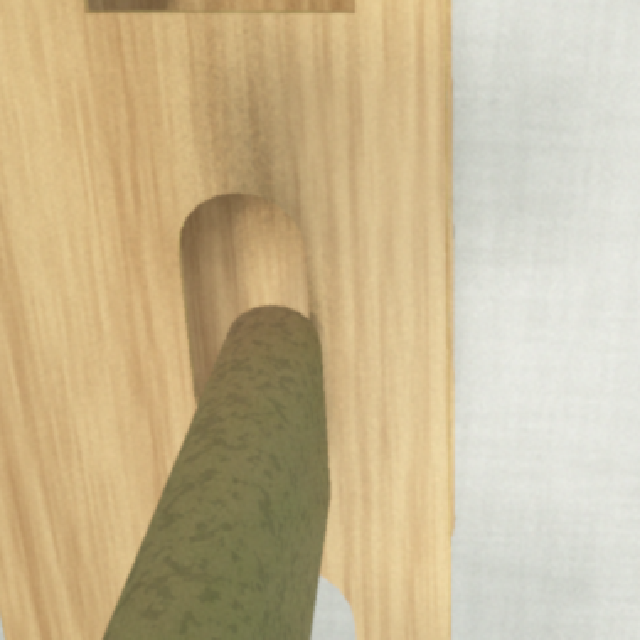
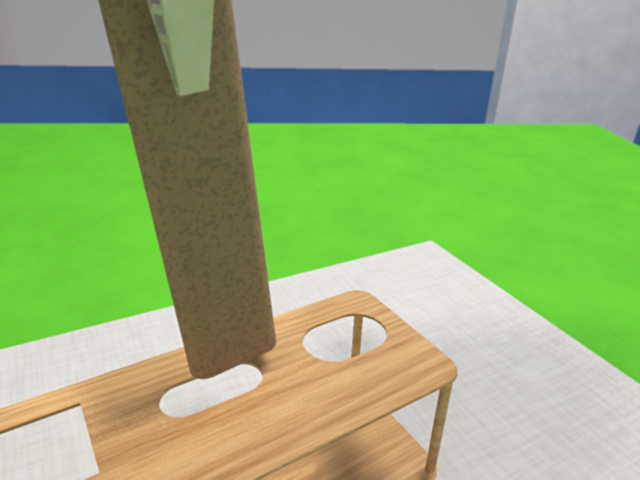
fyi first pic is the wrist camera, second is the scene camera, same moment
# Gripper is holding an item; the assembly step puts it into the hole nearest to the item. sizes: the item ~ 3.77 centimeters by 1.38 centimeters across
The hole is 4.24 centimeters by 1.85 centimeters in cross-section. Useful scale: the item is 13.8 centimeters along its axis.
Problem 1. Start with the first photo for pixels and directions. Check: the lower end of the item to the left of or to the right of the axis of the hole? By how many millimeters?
8.8 mm right
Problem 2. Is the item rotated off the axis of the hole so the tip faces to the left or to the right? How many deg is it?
0°
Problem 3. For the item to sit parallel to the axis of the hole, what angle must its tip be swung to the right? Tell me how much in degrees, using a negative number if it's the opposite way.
0
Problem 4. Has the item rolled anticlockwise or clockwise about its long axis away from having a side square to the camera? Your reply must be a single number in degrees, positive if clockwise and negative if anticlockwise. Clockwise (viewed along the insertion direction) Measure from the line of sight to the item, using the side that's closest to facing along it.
-17
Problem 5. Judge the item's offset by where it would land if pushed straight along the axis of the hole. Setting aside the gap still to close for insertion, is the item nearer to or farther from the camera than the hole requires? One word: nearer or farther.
farther
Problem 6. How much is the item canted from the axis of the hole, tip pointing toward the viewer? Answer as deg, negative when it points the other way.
-5
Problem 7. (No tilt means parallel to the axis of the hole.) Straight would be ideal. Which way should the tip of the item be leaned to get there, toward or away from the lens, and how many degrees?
Toward the lens, 5°
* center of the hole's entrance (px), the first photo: [247, 325]
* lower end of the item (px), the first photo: [279, 423]
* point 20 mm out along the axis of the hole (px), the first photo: [221, 395]
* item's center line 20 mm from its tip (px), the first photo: [260, 496]
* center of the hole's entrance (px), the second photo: [212, 387]
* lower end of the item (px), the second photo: [234, 354]
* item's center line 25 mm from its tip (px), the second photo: [225, 305]
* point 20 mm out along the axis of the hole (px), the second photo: [208, 348]
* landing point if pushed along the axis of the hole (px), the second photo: [235, 369]
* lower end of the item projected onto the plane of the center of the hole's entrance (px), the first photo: [287, 395]
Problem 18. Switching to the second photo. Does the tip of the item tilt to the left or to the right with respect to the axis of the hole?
right
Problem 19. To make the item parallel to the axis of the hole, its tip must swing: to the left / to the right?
left
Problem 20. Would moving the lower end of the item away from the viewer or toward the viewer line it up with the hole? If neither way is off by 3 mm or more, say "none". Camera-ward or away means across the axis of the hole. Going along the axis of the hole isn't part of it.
toward
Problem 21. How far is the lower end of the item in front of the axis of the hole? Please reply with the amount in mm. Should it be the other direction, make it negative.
-8.8
